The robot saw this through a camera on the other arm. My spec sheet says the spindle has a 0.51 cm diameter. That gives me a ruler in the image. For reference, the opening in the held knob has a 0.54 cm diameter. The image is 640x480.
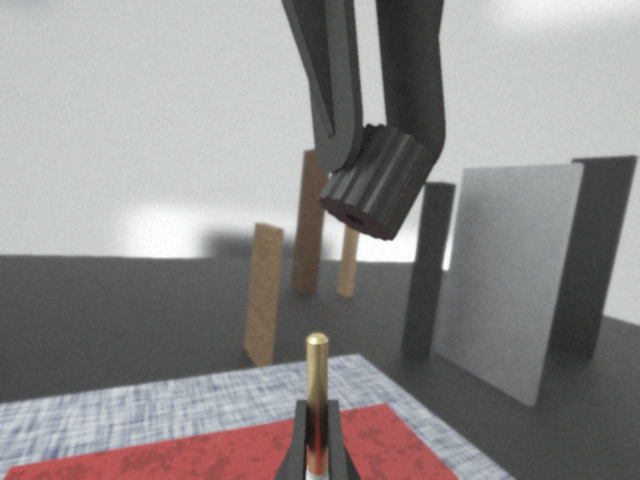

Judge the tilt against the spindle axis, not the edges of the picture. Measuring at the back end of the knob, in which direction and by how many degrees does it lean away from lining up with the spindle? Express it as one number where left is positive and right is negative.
-28°

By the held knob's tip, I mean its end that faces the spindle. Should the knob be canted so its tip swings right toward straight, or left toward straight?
Right

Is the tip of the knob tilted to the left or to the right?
The tip is tilted to the left.

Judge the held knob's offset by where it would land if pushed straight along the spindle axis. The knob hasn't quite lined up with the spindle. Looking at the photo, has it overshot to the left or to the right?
It has overshot to the right.

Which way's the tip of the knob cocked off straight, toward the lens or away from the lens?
Toward

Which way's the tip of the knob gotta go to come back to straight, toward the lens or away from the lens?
Away

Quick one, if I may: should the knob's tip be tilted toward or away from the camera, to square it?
Away

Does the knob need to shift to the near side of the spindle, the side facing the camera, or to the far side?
near

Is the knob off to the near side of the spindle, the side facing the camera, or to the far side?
far

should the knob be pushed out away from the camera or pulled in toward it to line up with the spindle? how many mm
pulled in toward the camera, 6 mm
